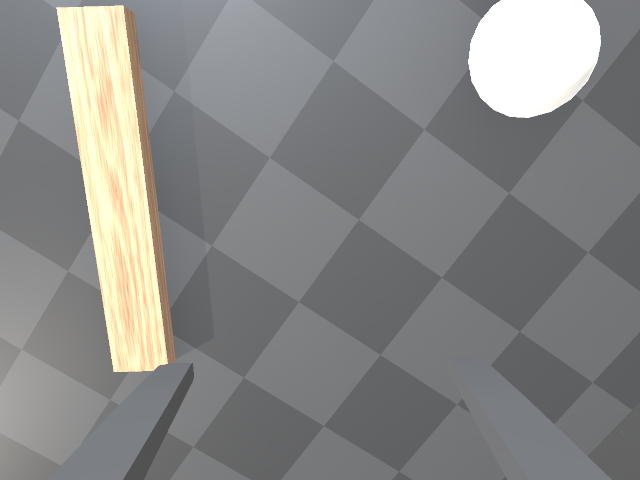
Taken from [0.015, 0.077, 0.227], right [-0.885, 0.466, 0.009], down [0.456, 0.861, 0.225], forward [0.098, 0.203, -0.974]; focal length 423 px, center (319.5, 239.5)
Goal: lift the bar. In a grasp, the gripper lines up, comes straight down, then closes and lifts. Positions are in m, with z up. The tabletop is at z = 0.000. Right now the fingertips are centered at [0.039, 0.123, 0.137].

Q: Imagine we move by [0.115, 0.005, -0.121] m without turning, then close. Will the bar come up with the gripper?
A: No
